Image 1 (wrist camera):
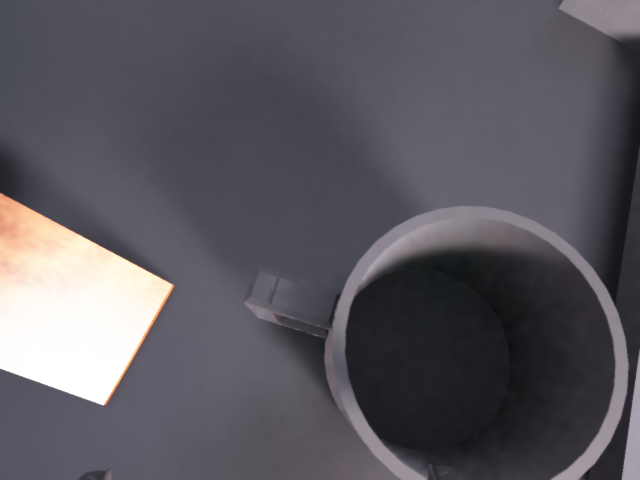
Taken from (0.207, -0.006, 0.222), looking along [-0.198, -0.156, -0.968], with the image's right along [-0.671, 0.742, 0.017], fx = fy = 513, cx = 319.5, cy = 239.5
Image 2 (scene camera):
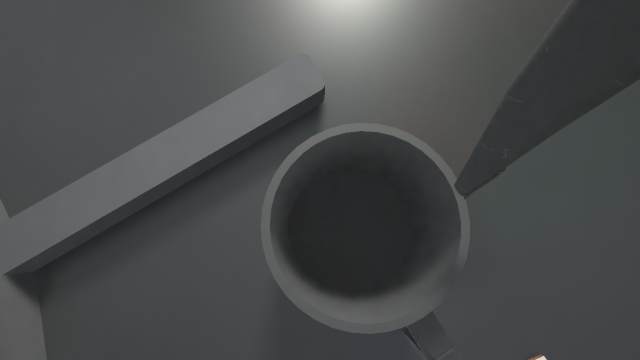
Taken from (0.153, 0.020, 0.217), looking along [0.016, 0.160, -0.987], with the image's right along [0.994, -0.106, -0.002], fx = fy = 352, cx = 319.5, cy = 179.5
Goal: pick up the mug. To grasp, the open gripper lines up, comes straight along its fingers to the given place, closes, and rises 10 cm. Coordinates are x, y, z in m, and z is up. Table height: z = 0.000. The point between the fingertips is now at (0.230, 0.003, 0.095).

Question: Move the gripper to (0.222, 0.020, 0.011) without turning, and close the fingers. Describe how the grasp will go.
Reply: A finger hits the mug on the way in.
